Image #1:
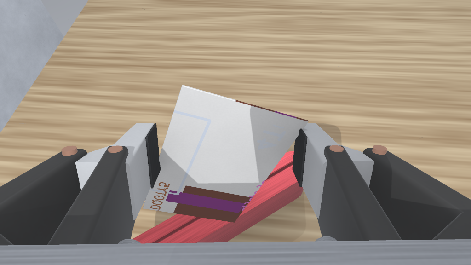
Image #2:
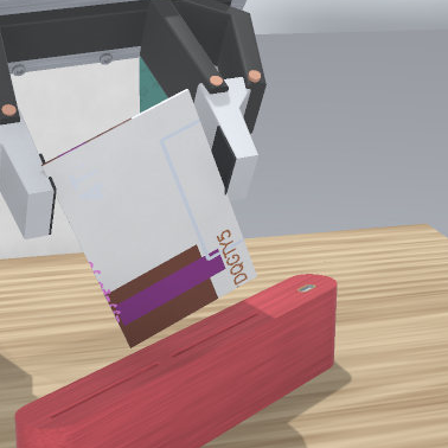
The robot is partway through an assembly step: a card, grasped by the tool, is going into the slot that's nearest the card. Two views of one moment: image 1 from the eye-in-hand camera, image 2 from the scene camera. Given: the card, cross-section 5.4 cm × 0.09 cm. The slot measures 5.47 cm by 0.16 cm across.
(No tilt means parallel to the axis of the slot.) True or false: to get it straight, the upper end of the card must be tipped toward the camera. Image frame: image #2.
False

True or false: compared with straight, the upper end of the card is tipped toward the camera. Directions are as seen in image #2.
True

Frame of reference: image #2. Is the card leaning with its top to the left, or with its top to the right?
Top to the left

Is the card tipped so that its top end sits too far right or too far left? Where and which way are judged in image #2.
left

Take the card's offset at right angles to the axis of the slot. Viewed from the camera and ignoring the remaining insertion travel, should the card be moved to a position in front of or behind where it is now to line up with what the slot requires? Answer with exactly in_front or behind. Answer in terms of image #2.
behind

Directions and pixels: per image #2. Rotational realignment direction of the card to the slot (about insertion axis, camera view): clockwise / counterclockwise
counterclockwise

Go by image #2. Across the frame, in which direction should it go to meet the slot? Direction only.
right

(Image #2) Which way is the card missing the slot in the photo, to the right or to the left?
It's missing it to the left.

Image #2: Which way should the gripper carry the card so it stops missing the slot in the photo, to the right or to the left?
It should carry it to the right.
